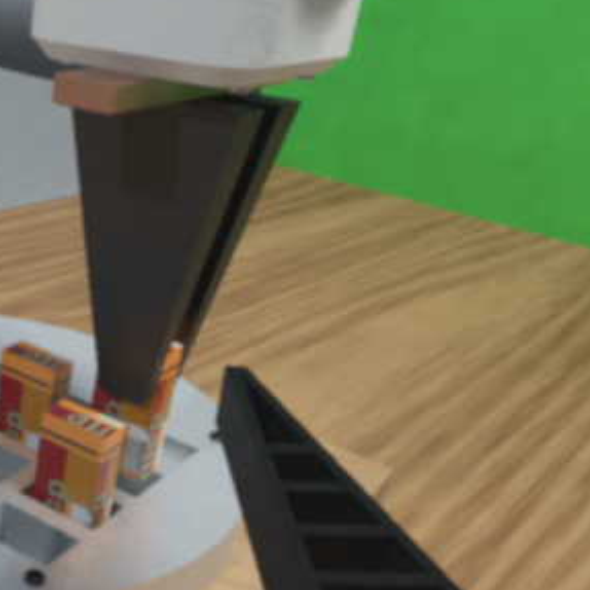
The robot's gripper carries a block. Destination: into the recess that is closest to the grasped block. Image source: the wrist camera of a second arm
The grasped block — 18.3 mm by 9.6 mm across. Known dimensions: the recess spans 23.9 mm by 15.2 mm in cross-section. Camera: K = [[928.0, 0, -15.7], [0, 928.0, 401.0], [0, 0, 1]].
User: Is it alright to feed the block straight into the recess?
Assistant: Yes. It's lined up and straight, so slide it straight in.
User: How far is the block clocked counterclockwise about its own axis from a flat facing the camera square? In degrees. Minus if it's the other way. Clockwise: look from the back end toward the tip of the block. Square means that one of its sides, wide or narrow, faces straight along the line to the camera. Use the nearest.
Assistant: -26
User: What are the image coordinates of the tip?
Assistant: (119, 461)
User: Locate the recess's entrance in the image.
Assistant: (113, 469)
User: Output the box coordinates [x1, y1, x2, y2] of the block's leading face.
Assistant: [82, 443, 157, 481]
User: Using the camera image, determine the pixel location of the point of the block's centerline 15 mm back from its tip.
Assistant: (128, 414)
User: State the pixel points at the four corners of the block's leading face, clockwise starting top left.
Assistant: (82, 455), (101, 443), (157, 468), (139, 481)
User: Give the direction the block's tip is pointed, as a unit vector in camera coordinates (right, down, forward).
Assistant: [-0.09, 0.88, 0.47]
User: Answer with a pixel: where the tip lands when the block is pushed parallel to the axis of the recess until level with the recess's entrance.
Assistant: (118, 471)
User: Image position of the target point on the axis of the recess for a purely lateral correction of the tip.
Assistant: (115, 460)
